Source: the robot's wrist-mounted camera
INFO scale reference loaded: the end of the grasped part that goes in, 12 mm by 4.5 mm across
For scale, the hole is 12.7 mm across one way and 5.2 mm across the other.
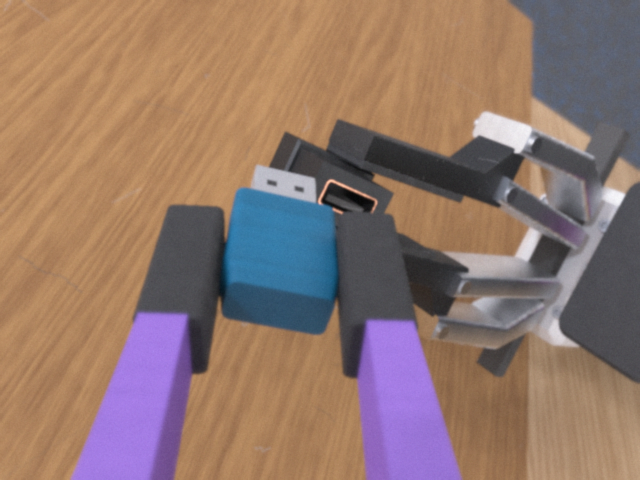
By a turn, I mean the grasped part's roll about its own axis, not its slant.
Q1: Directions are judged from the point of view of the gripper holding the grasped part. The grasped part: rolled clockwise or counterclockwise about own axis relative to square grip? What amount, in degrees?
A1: 12° clockwise
